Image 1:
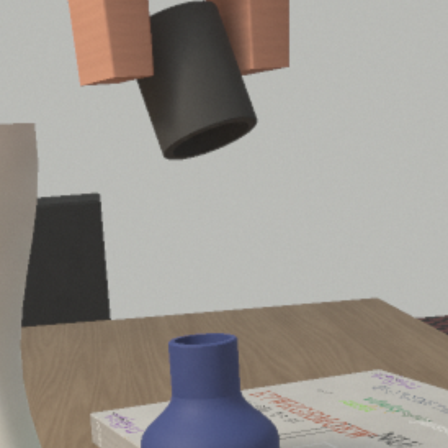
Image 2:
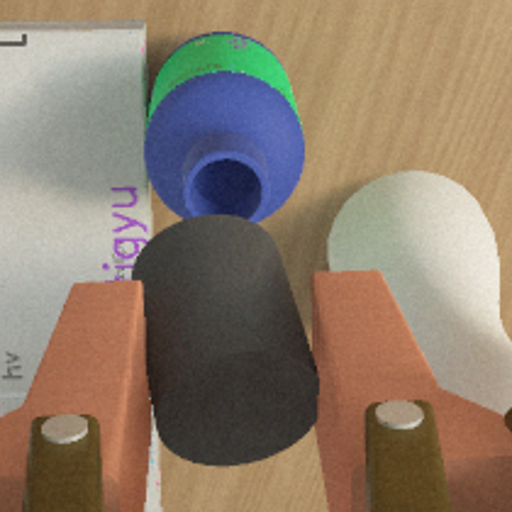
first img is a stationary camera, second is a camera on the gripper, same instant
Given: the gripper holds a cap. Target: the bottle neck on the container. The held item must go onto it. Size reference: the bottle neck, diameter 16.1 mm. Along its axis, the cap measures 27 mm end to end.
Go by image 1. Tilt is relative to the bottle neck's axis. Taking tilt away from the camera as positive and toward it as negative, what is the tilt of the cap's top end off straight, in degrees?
+14.6°

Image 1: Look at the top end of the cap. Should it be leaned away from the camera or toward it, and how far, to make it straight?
Toward the camera, 14.6 degrees

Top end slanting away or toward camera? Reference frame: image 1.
away

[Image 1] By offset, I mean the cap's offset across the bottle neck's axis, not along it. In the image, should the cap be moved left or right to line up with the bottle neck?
Left

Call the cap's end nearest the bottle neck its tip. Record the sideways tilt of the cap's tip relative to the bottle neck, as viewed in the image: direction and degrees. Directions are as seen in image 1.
Right, 15.6°

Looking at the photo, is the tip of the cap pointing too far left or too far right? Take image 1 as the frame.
It's pointing too far right.

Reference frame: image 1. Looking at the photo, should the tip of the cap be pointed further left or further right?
It should be pointed further left.

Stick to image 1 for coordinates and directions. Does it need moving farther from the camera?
Yes.

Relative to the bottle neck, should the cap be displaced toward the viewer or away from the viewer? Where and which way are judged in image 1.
Away from the viewer

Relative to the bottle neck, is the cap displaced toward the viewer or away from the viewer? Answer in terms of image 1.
Toward the viewer
